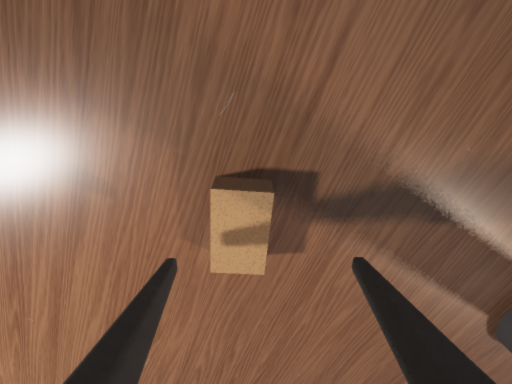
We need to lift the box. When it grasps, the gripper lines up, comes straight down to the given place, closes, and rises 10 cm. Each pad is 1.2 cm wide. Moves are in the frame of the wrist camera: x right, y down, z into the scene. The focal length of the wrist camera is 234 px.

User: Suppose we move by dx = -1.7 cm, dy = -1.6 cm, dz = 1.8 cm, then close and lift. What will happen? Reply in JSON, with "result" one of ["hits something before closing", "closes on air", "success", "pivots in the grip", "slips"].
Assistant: {"result": "success"}

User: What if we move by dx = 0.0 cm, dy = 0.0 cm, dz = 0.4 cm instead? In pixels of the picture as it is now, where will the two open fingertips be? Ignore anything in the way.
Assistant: [178, 262] and [350, 261]

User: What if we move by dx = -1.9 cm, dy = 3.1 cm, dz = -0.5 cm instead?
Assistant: [142, 319] and [324, 316]

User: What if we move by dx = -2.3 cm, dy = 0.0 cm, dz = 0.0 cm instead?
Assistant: [139, 264] and [315, 262]
